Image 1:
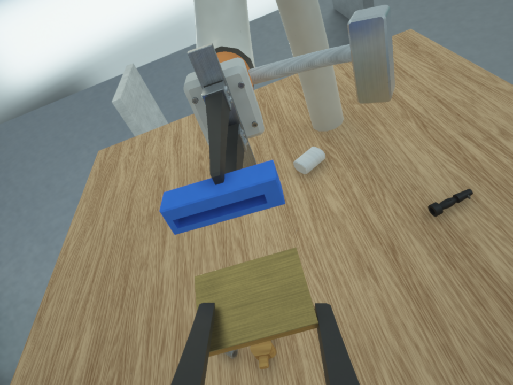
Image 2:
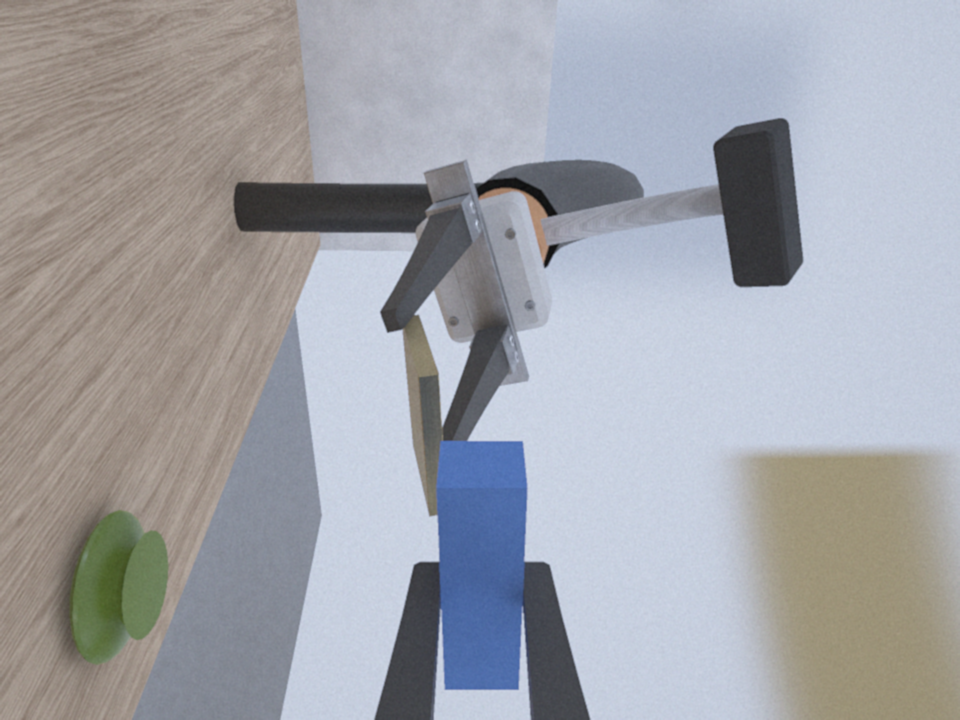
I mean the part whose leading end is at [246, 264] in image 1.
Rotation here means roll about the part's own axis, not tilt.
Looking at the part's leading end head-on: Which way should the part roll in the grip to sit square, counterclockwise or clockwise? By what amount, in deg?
13.3° counterclockwise
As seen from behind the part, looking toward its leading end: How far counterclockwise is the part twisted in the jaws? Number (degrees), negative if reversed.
13.3
